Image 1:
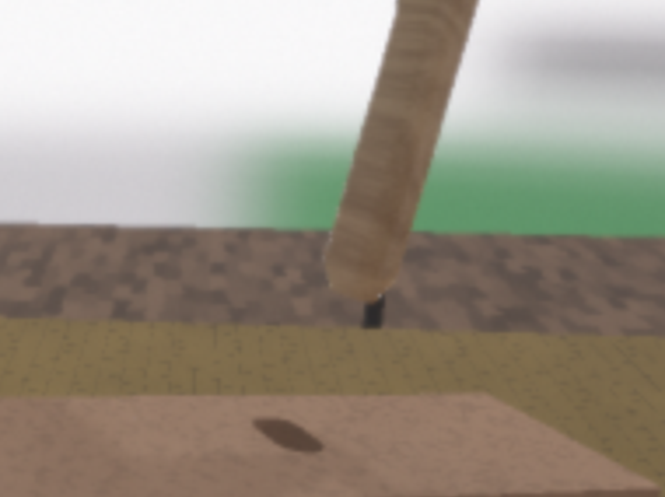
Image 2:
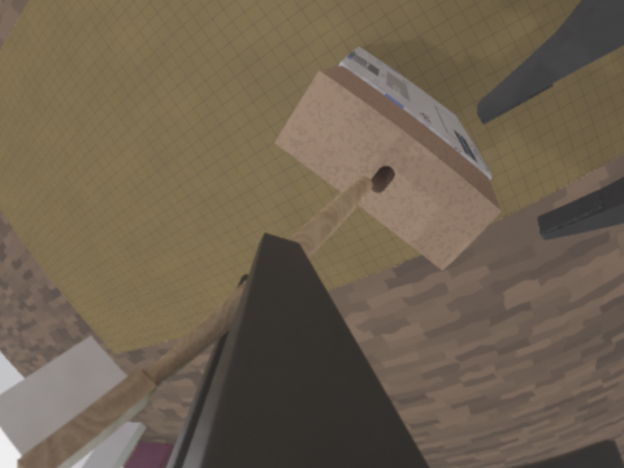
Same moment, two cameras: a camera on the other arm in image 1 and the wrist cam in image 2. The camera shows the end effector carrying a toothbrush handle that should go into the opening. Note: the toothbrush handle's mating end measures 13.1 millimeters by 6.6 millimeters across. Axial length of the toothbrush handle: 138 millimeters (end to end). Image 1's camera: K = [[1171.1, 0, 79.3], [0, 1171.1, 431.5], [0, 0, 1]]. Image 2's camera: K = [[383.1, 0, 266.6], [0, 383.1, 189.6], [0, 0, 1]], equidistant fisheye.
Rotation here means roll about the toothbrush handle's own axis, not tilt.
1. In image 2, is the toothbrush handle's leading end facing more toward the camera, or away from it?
Away

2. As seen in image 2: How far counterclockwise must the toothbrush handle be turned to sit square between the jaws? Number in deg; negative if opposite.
4

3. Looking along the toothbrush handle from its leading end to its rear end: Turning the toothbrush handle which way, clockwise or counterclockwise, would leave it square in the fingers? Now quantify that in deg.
Clockwise, 4 deg

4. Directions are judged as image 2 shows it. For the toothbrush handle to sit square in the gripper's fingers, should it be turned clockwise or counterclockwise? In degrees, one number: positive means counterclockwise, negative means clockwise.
4
